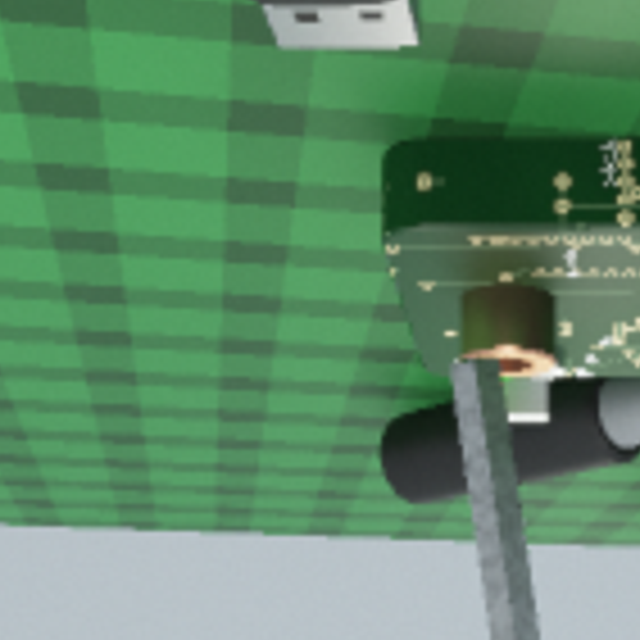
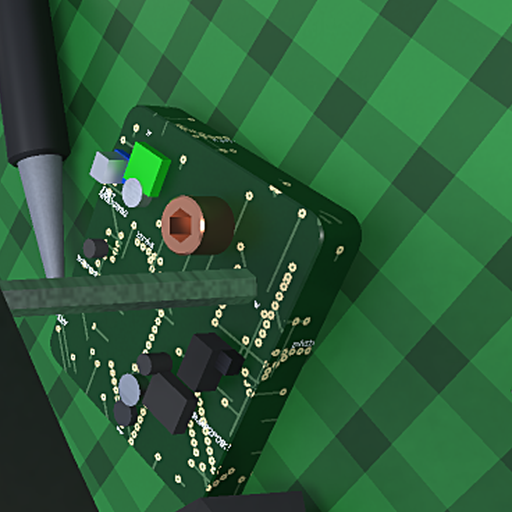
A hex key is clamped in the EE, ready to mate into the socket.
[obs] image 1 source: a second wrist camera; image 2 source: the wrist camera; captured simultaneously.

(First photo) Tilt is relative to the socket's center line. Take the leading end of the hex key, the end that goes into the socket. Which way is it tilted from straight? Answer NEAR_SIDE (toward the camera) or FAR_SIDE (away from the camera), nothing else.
NEAR_SIDE

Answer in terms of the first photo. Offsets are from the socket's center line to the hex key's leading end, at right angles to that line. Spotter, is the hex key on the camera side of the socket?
Yes

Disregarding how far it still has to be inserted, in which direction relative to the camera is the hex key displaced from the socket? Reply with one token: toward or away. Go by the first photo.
toward
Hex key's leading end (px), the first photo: (474, 360)
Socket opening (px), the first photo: (508, 365)
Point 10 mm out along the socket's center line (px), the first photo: (508, 449)
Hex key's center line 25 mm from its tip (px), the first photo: (510, 604)
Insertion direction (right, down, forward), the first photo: [0.00, -0.99, 0.14]
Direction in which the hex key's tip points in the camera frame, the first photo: [-0.14, -0.99, -0.04]
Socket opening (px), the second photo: (180, 225)
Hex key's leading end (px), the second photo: (249, 285)
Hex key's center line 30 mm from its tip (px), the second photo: (76, 295)
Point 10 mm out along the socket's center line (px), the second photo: (137, 225)
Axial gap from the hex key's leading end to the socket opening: 6.6 mm
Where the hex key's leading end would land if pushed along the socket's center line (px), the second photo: (279, 284)
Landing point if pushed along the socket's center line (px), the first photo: (475, 297)
